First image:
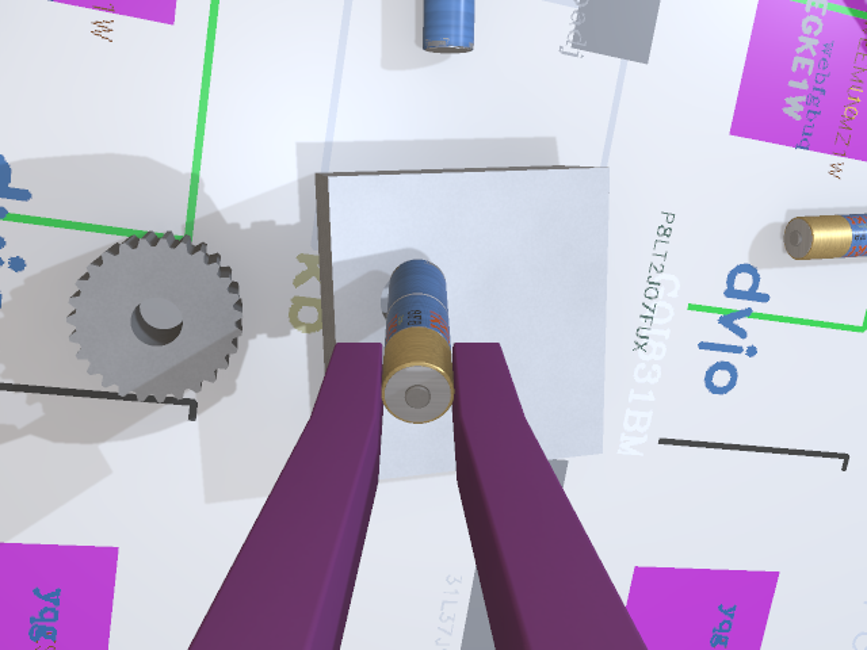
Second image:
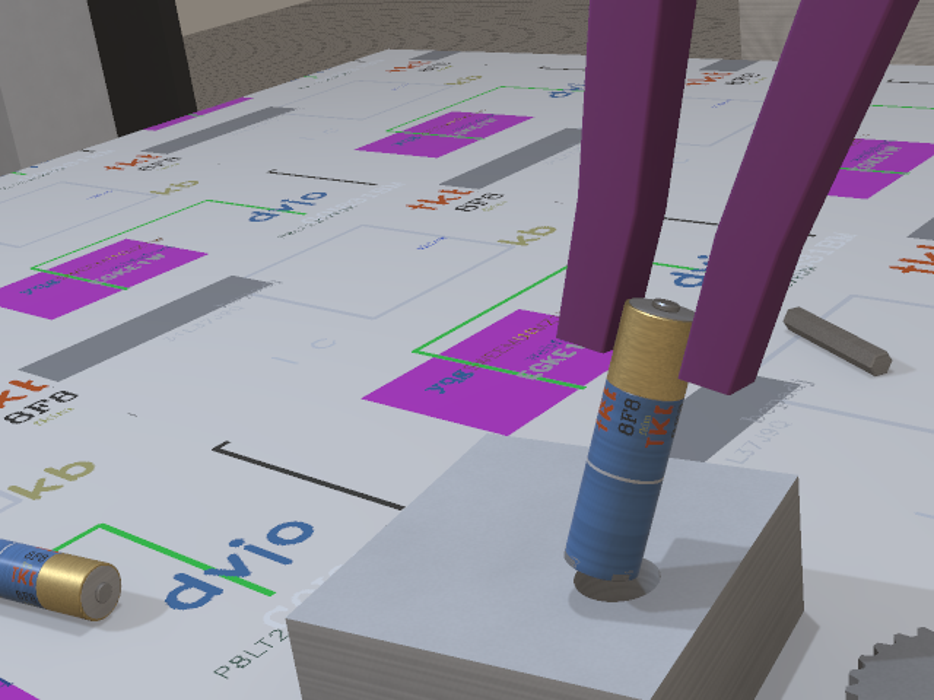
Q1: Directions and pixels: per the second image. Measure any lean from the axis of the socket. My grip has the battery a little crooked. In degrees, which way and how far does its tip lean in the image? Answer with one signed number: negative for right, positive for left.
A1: 19°
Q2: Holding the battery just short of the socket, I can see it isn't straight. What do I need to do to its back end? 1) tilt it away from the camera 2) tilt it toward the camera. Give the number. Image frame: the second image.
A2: 2
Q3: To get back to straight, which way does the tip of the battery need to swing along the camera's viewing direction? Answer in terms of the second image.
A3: Away from the camera
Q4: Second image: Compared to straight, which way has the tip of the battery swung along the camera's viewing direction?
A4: Toward the camera
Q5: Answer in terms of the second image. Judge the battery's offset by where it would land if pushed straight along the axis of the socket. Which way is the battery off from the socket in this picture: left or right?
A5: left
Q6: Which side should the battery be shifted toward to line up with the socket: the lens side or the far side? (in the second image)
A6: the far side
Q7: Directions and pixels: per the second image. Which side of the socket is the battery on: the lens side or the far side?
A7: the lens side
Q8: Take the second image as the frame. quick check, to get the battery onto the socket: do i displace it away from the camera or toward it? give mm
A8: away from the camera, 5 mm
